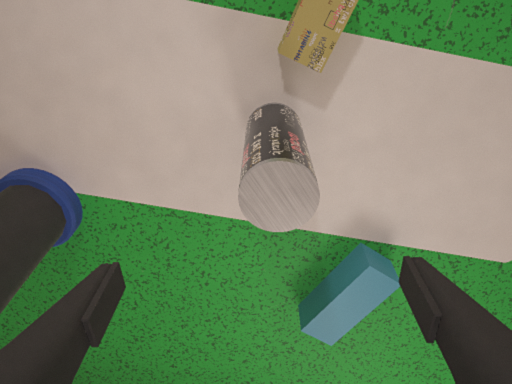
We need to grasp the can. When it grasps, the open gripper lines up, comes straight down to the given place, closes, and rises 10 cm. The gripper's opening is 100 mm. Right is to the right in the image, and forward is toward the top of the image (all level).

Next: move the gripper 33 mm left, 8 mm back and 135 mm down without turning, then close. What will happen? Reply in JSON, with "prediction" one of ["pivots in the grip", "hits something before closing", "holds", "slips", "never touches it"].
{"prediction": "hits something before closing"}
